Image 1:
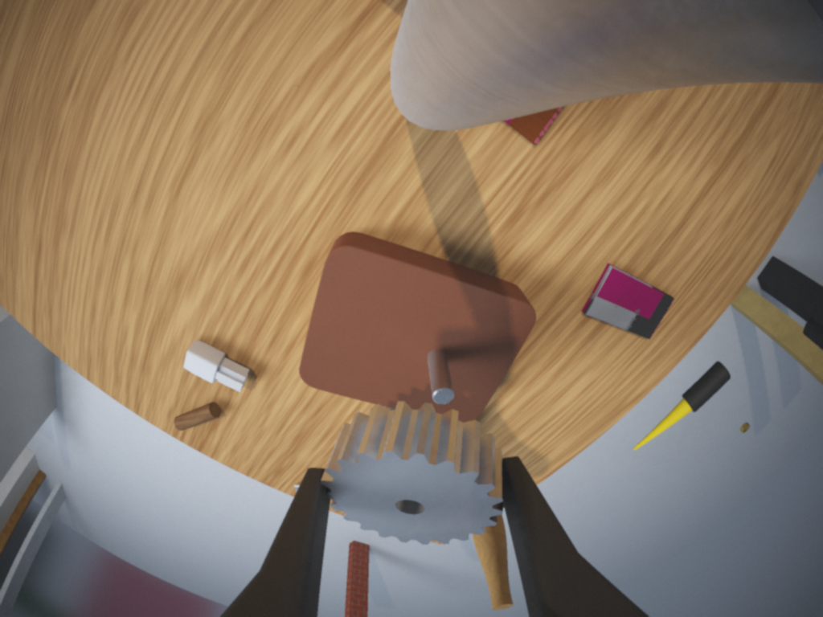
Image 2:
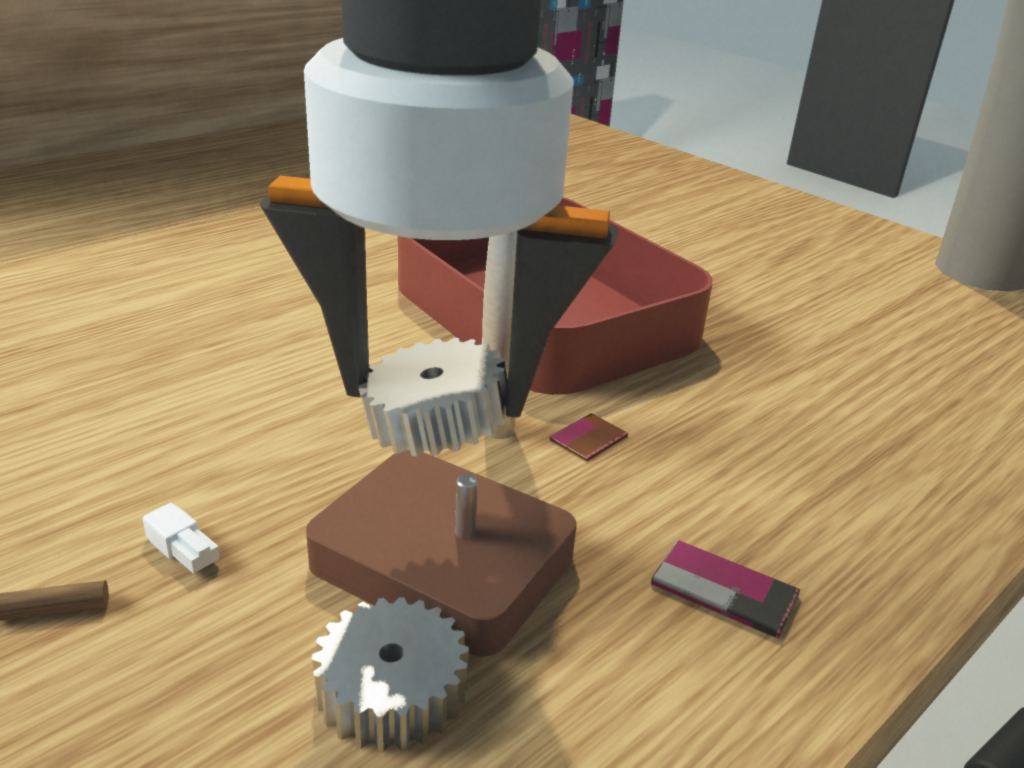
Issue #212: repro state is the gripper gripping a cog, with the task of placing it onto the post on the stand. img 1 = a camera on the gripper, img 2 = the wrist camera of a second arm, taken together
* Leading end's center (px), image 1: (418, 460)
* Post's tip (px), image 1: (443, 397)
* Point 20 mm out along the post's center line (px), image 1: (449, 438)
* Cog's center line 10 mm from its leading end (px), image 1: (413, 487)
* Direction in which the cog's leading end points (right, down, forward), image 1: [0.15, -0.48, 0.86]
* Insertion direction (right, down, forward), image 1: [-0.04, -0.47, 0.88]
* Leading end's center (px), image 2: (440, 414)
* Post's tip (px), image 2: (467, 479)
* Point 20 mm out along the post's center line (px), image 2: (469, 435)
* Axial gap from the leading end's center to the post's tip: 28.0 mm
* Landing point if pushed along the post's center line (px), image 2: (439, 477)
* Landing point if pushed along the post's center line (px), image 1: (414, 400)
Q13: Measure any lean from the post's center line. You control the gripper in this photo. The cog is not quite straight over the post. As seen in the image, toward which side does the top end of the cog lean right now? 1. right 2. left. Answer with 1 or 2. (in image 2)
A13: 2
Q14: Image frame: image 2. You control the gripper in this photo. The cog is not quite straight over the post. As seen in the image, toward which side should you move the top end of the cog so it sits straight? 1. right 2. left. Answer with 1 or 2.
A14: 1
